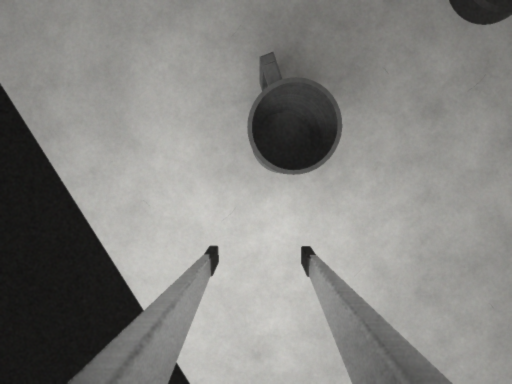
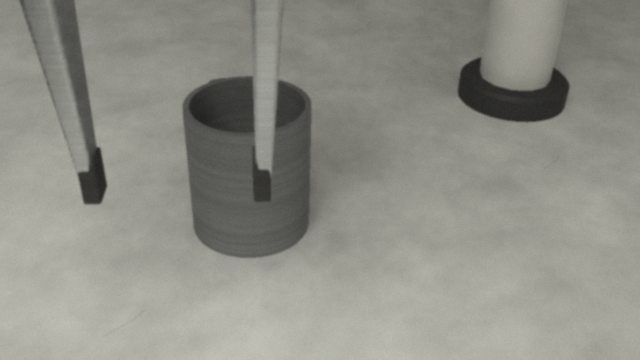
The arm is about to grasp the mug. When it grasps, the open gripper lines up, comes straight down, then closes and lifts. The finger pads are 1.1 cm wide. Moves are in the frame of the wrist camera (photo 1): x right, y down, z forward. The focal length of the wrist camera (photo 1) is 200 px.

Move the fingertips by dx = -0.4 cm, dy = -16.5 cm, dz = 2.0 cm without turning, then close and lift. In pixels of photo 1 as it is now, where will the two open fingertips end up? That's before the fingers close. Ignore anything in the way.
(218, 60) and (290, 59)

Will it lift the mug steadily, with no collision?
No.

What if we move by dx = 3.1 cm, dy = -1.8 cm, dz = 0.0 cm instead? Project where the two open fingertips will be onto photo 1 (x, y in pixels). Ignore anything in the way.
(258, 230) and (340, 231)

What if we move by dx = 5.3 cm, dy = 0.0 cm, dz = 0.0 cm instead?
(286, 254) and (369, 254)

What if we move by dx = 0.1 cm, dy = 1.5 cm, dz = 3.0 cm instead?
(225, 260) and (294, 261)

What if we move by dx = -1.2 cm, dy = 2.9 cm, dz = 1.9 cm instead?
(208, 280) and (281, 280)
